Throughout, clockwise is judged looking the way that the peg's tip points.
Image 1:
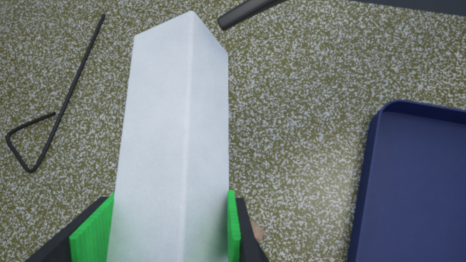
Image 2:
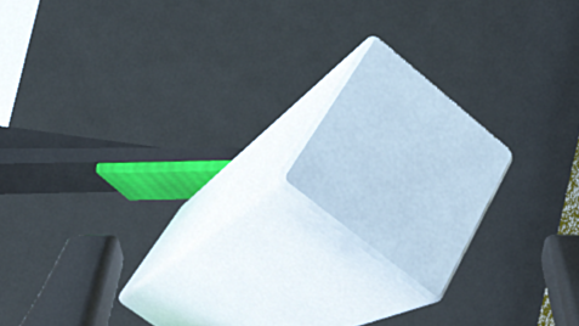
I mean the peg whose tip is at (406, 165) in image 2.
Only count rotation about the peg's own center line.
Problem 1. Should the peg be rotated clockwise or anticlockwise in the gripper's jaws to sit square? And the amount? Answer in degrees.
29° clockwise
